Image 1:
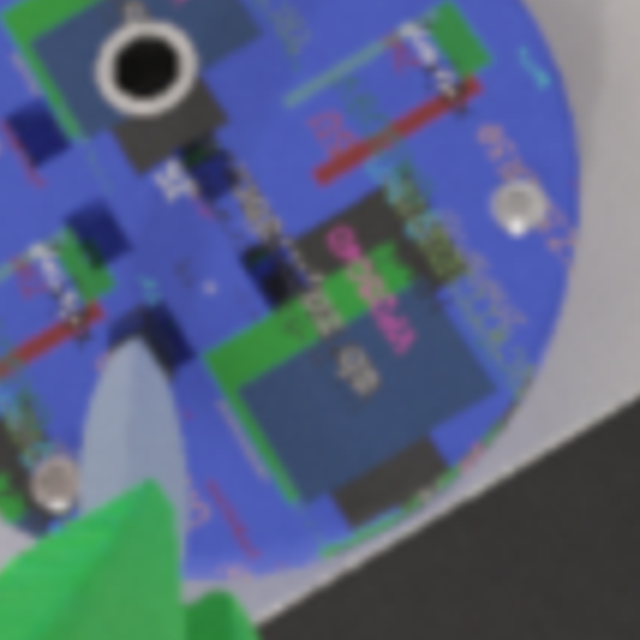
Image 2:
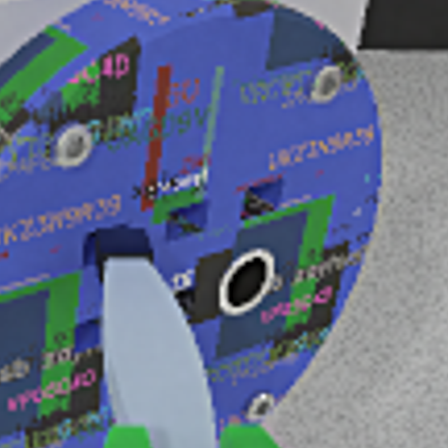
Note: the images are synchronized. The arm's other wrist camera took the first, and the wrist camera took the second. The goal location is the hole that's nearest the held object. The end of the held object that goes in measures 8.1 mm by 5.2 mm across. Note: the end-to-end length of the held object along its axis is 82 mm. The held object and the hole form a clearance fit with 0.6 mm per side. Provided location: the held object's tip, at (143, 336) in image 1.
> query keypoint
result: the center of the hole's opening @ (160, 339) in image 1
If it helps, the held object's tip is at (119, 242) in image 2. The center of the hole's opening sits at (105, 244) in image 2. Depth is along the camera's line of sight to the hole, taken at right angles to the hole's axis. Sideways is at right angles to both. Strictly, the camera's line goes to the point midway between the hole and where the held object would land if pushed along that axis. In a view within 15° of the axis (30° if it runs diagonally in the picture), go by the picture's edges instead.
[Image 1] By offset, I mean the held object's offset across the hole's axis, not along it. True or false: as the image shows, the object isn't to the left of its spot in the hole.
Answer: False
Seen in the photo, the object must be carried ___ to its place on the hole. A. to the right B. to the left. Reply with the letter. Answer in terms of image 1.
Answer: A
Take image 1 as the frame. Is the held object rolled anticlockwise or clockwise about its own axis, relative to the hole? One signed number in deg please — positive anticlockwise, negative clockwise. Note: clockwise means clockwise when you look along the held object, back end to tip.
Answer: -0.1
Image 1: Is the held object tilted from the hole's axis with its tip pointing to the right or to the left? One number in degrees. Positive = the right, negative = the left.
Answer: -7.8
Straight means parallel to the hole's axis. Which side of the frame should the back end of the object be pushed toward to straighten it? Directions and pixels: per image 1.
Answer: Left
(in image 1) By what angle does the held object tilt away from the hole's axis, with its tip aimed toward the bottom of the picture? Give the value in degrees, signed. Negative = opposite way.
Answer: -32.2
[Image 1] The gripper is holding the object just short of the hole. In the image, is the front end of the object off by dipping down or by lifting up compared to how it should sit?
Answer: up
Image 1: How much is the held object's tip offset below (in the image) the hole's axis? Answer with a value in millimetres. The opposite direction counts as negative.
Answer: 0.1
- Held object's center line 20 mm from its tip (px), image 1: (140, 388)
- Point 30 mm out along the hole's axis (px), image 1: (114, 276)
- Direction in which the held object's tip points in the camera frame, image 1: [0.01, -0.27, 0.96]
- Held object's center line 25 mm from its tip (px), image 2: (136, 305)
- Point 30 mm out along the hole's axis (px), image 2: (226, 334)
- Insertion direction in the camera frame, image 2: [-0.53, -0.51, 0.68]
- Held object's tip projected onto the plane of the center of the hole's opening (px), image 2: (110, 235)
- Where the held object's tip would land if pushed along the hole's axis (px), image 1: (147, 340)
